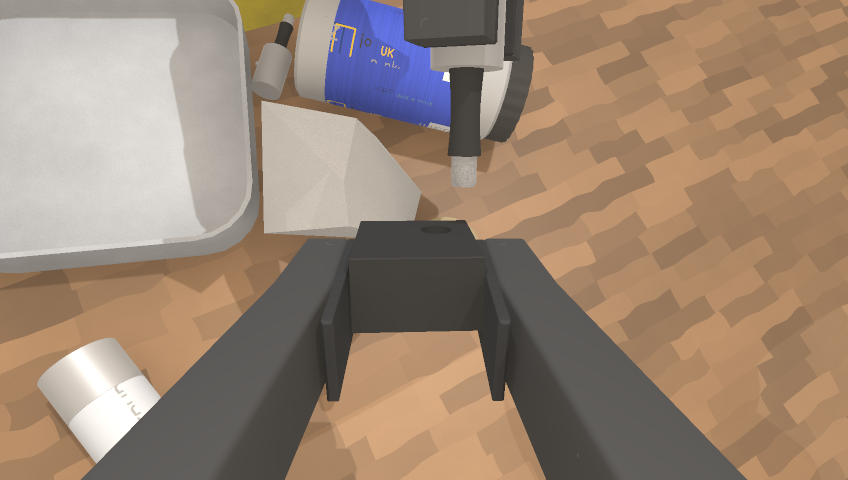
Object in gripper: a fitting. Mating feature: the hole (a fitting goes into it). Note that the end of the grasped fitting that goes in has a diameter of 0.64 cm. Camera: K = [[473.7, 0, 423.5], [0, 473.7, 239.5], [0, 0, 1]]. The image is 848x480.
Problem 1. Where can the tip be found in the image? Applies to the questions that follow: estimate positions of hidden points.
[463, 186]
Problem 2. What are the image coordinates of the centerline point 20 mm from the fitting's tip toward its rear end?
[465, 104]
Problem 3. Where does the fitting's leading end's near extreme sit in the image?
[463, 187]
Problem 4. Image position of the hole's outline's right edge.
[451, 229]
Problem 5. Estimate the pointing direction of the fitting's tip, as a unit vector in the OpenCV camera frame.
[-0.01, 0.97, 0.24]
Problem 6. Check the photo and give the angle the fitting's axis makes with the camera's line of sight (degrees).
83
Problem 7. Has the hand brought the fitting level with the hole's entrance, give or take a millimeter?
No
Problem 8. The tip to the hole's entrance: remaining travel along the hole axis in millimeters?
8.4 mm
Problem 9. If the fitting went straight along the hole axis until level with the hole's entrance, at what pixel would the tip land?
[462, 218]
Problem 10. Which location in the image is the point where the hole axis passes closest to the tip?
[436, 194]
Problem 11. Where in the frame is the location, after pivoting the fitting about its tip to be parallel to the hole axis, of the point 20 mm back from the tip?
[465, 104]
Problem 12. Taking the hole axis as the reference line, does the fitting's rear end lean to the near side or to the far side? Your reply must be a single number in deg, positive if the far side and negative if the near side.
+3
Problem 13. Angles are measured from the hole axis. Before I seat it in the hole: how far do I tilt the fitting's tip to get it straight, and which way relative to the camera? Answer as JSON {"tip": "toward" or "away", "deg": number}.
{"tip": "away", "deg": 3}
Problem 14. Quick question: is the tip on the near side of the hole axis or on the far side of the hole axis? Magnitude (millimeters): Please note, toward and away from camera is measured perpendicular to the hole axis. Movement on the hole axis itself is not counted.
11.6 mm to the far side
